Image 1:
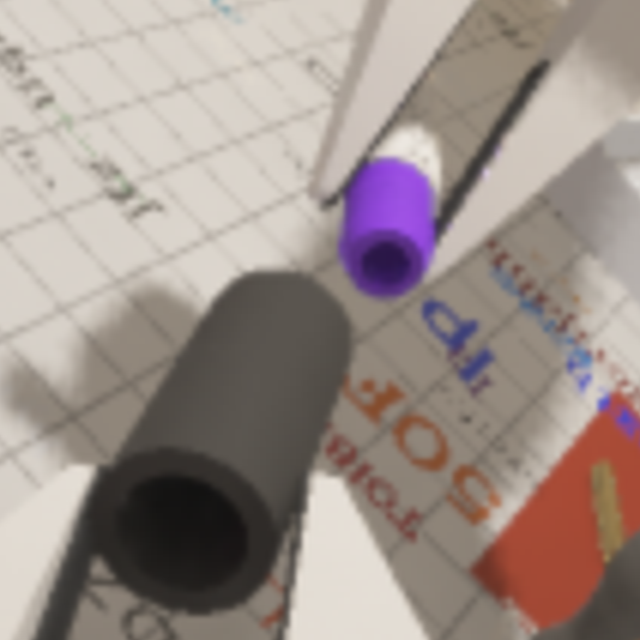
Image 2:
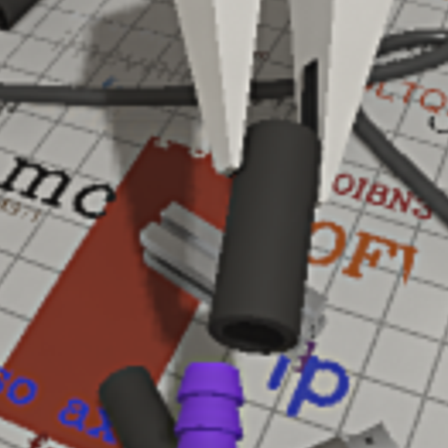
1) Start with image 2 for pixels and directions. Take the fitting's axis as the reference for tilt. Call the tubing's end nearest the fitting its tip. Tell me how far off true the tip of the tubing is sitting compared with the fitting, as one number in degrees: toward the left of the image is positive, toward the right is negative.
5°
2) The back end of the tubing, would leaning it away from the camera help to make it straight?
No
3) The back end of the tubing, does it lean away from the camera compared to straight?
Yes
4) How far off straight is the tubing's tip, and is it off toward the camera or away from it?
4°, toward the camera
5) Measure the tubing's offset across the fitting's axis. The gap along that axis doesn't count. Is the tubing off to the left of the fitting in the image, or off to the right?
It's off to the right.
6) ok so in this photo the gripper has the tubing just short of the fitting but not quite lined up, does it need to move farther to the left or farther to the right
farther to the left
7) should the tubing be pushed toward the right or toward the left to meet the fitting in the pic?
toward the left
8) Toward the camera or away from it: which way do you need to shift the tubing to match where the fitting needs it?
Toward
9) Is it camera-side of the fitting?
No.
